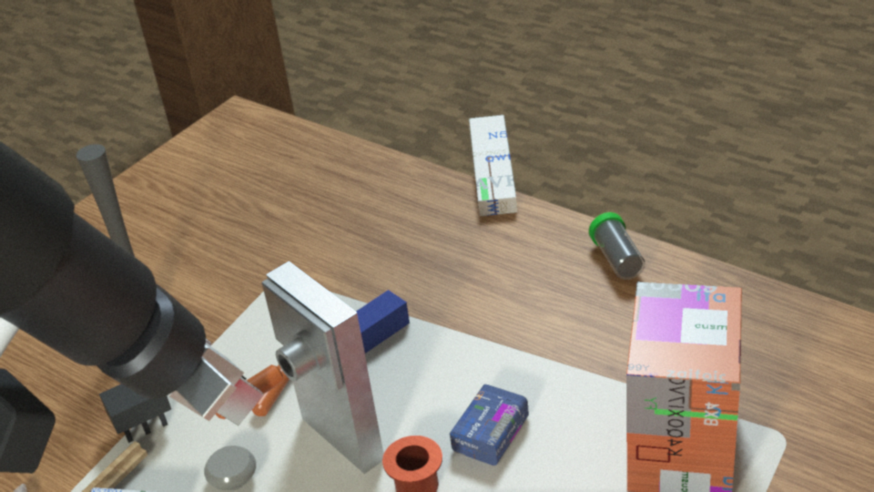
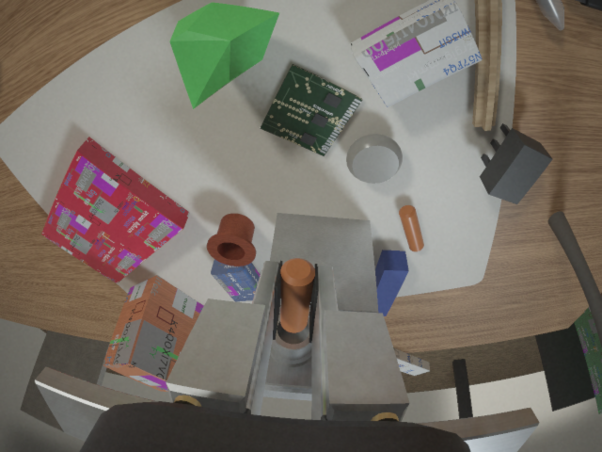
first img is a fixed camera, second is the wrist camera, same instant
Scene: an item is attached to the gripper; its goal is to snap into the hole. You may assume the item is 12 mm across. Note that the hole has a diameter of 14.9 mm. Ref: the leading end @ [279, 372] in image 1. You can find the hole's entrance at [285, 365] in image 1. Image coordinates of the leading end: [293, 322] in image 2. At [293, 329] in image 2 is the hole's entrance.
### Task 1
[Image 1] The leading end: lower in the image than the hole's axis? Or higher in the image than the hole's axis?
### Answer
lower
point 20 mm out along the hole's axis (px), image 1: [256, 384]
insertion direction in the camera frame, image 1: [0.75, -0.47, 0.46]
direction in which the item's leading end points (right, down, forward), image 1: [0.75, -0.47, 0.46]
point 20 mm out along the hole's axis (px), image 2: [295, 309]
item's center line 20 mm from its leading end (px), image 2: [295, 300]
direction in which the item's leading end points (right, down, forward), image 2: [-0.05, 0.67, 0.74]
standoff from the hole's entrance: 5 mm
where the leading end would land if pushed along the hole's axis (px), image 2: [293, 326]
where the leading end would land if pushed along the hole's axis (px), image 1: [286, 367]
